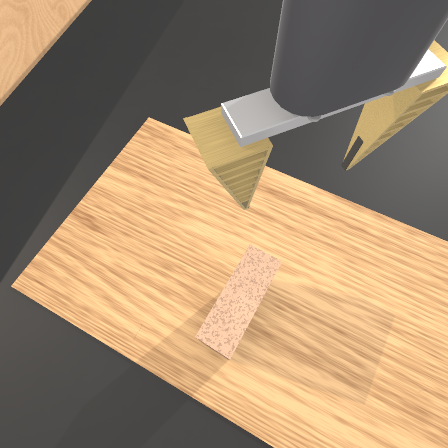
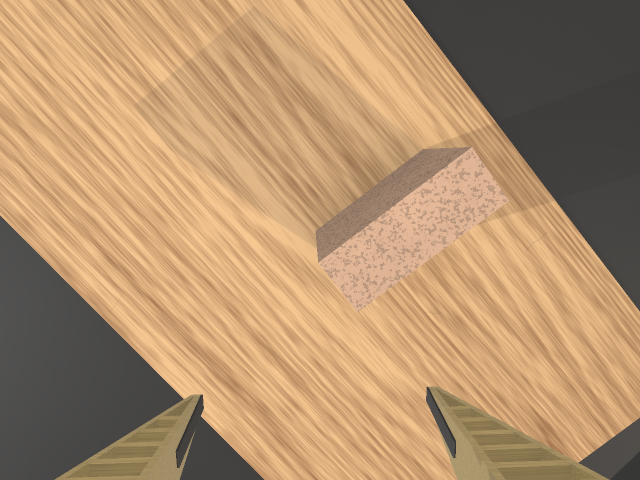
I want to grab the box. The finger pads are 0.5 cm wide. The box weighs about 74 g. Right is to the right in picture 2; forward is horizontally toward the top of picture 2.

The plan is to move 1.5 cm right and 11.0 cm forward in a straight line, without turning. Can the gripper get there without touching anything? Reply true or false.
true
